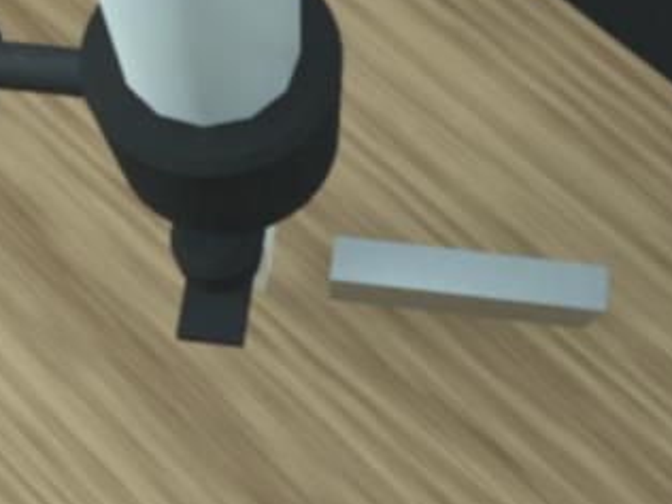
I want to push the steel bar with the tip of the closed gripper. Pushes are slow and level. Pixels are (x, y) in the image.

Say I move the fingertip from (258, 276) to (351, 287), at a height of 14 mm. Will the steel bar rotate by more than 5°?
No.
